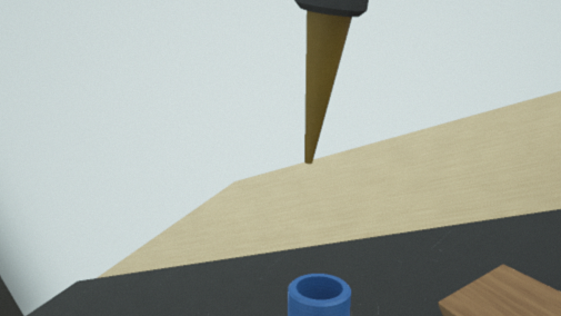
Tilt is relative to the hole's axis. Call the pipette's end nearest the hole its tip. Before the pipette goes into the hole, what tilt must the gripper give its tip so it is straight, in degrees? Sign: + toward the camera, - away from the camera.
+8°

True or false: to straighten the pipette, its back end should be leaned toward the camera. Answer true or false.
false

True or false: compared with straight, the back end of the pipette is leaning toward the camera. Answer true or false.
true

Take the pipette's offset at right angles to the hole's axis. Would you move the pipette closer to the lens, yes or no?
Yes

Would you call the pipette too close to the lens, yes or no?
No

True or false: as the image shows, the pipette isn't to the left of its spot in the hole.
False

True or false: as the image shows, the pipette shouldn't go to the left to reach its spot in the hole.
True

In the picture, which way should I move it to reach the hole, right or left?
right

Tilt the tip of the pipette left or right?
Right

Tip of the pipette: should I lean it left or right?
Right.

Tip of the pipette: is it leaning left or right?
Left.
